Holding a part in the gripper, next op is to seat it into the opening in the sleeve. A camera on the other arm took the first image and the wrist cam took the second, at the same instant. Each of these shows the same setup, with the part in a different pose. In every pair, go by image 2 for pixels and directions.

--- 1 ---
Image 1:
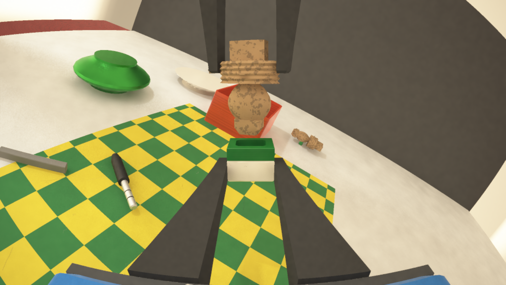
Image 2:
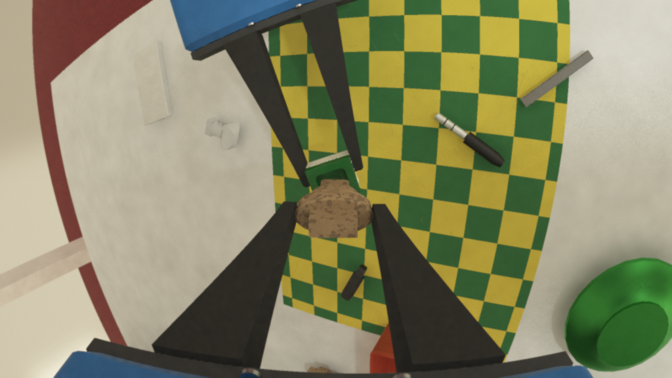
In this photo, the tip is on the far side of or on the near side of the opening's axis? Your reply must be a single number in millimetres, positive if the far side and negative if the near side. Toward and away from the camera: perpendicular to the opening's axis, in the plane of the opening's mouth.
1.1
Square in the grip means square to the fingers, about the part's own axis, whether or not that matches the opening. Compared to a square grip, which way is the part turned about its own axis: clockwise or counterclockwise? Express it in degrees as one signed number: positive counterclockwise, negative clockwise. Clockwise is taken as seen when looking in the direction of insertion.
1
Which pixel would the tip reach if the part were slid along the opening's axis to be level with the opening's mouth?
(335, 183)
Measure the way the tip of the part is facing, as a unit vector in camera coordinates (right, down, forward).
[0.01, -0.33, 0.94]
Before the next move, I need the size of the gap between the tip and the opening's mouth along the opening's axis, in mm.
6.2 mm

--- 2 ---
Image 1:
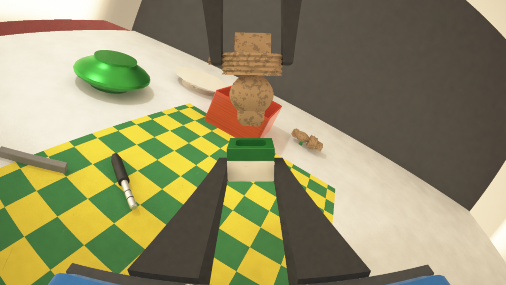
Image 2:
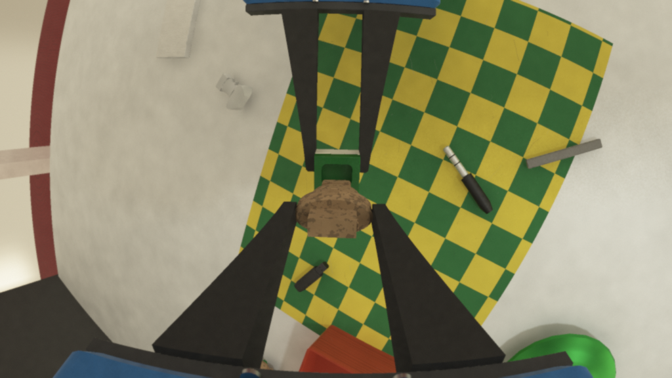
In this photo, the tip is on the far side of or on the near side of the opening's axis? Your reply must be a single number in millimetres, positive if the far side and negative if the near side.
4.9
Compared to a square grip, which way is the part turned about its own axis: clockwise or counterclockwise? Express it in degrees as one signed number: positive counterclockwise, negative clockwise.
0
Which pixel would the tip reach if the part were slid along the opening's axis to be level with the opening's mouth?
(336, 181)
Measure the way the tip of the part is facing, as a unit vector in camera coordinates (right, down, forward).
[0.04, -0.32, 0.95]
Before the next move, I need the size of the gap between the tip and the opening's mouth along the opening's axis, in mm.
11.6 mm

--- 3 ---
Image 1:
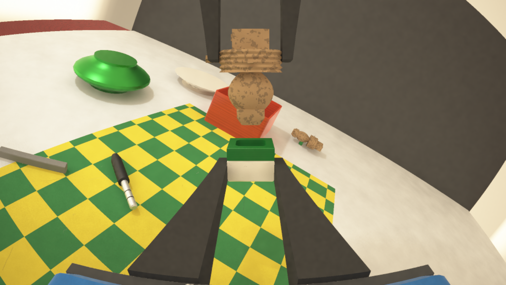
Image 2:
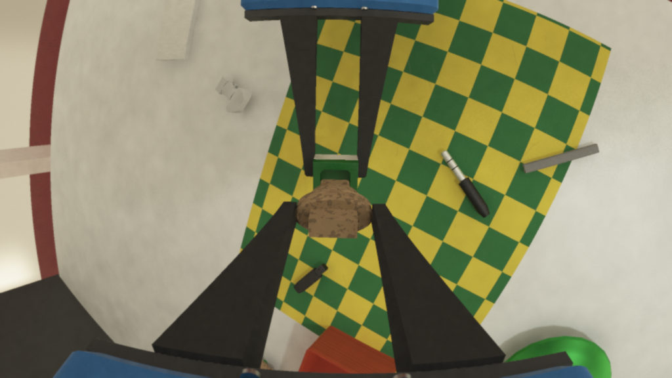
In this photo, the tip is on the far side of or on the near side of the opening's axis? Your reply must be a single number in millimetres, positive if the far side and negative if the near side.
0.0
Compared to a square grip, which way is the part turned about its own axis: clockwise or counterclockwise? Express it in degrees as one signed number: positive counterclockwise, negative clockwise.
0
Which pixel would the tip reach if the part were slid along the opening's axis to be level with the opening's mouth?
(335, 180)
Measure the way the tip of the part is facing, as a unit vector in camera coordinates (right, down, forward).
[0.01, -0.33, 0.94]
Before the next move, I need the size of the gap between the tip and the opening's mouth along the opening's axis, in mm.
13.5 mm

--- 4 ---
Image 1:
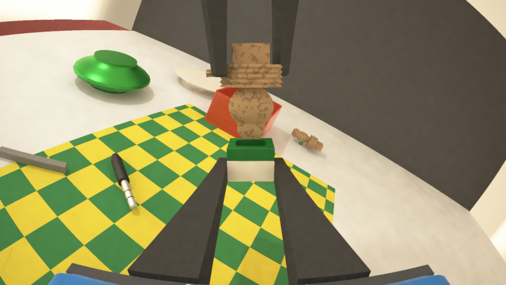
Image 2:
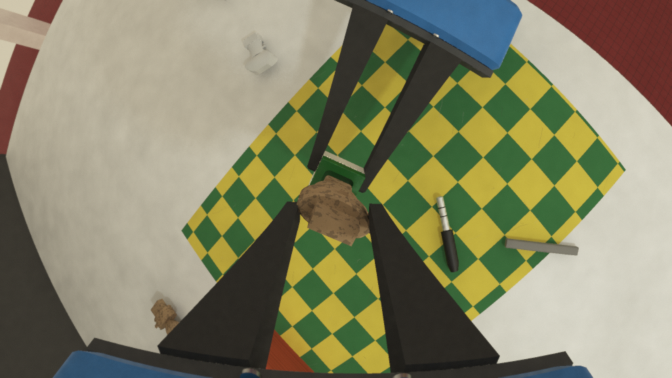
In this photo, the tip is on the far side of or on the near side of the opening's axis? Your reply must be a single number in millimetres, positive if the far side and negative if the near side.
-0.3
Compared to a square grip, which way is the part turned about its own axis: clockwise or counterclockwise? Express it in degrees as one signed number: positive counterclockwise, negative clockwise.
-24
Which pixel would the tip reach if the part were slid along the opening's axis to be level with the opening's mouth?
(335, 184)
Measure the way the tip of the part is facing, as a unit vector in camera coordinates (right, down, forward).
[0.02, -0.34, 0.94]
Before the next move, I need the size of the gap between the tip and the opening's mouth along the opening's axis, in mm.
4.0 mm

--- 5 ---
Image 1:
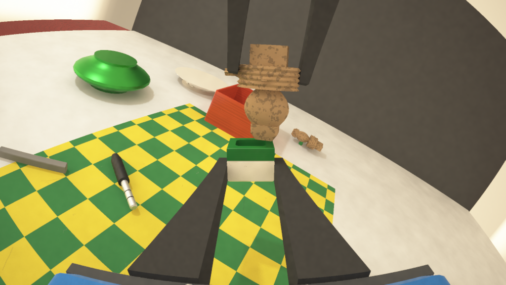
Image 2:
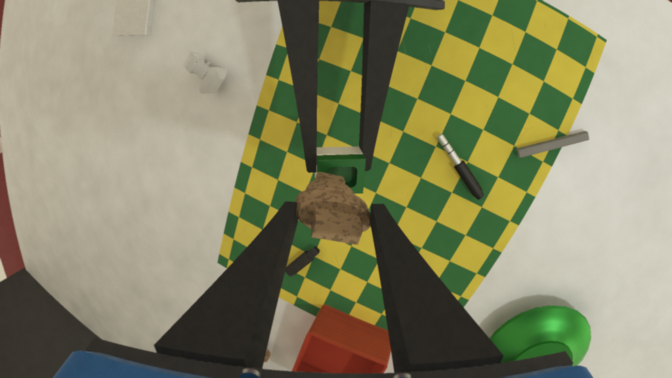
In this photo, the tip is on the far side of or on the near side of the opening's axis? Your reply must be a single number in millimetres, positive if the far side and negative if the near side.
-2.8
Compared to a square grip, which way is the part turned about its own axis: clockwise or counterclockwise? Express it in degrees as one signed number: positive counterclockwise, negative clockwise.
-14
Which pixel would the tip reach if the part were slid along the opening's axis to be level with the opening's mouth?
(327, 178)
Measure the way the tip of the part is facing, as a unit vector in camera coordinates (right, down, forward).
[-0.09, -0.43, 0.90]
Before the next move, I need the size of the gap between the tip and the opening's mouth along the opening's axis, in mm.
3.0 mm

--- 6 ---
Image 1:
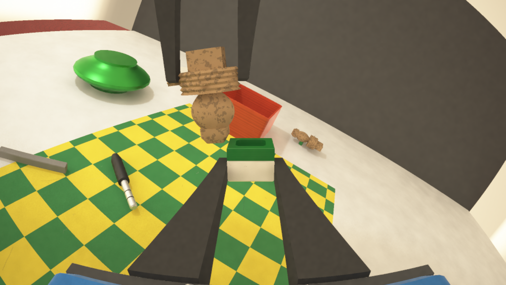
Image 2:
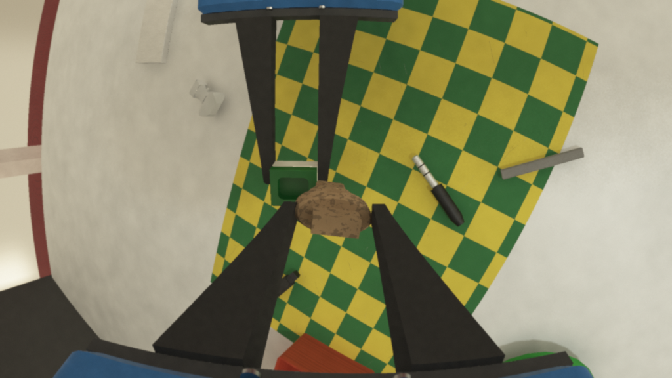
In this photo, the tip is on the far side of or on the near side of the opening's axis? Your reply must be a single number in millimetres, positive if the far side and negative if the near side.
-6.1
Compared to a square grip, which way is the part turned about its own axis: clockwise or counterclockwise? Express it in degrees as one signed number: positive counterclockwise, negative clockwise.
-8
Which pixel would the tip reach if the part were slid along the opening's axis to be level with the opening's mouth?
(328, 188)
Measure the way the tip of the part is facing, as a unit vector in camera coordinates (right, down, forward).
[-0.08, -0.29, 0.95]
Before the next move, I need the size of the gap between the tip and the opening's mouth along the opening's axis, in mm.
1.2 mm
